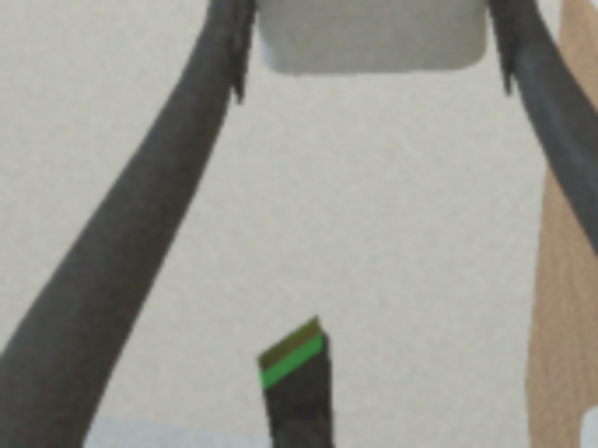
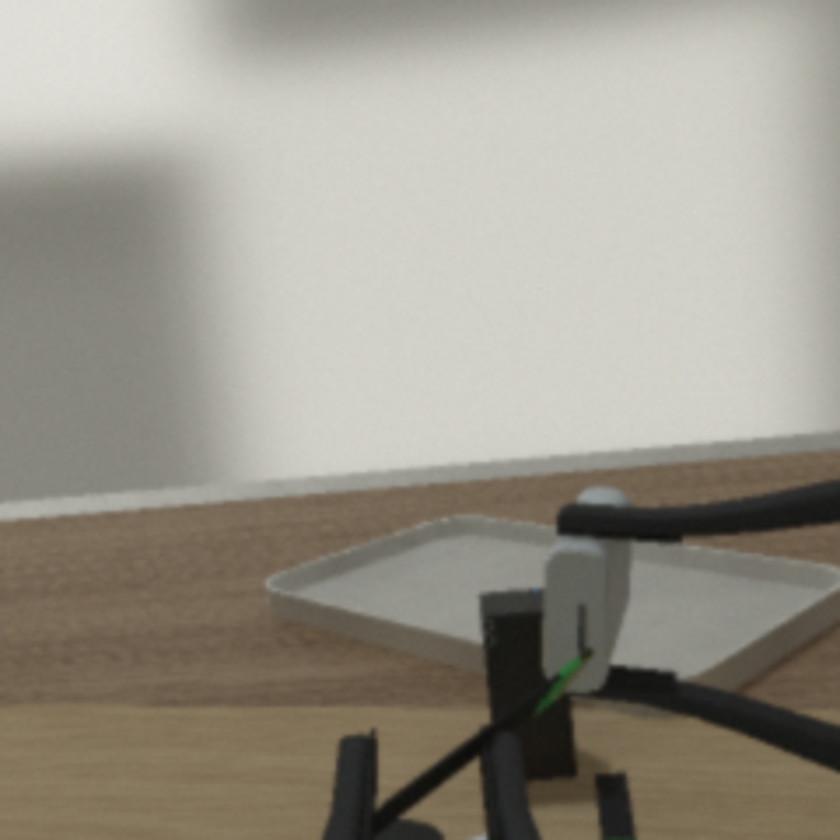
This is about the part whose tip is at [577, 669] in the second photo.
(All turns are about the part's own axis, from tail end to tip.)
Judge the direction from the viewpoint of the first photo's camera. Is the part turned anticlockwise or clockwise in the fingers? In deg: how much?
anticlockwise, 32°
